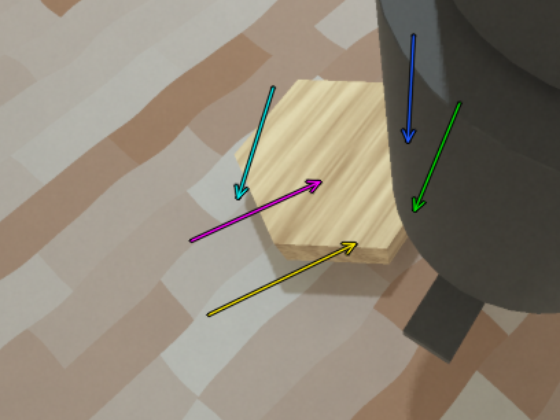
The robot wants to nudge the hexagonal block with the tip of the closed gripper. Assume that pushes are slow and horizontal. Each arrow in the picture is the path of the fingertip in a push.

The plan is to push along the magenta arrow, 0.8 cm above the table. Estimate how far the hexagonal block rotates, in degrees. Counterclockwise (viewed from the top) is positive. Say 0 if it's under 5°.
0

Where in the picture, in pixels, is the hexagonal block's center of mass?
(342, 170)

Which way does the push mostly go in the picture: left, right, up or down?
right
